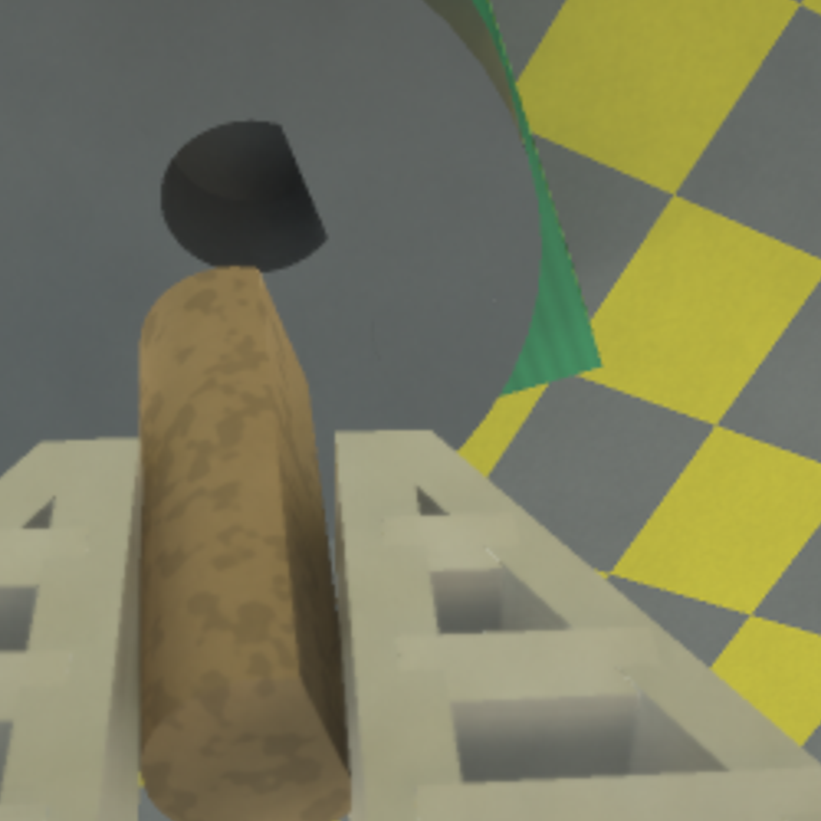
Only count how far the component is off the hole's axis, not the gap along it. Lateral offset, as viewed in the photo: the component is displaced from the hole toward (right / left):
Left

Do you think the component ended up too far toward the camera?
Yes

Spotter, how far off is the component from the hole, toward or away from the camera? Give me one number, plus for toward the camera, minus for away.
+1.9 mm

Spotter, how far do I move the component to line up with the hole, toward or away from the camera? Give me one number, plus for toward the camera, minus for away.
-1.9 mm

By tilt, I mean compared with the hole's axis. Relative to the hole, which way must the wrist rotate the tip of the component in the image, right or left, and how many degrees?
Right, 3 degrees
